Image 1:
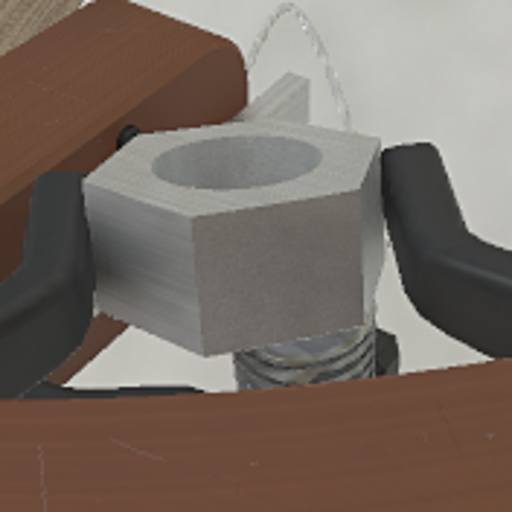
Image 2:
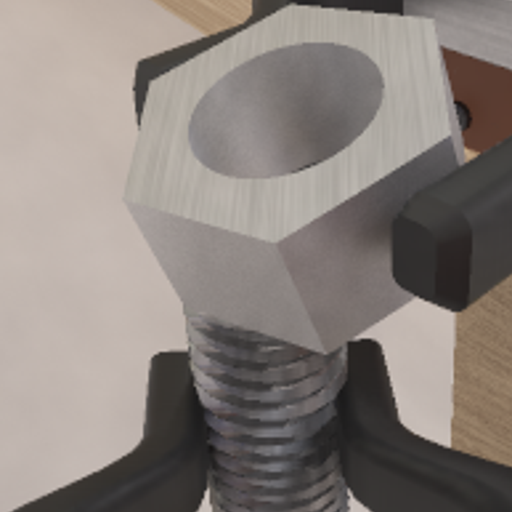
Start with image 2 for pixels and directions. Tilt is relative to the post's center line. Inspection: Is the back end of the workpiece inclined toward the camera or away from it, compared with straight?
The back end is inclined 12° toward the camera.
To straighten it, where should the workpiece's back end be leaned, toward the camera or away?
It should be leaned away from the camera.
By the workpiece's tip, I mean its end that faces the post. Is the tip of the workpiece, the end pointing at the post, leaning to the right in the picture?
Yes
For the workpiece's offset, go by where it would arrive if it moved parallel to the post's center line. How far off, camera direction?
2.4 mm too close to the camera.
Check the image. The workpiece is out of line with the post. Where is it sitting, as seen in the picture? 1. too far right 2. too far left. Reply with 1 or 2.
1
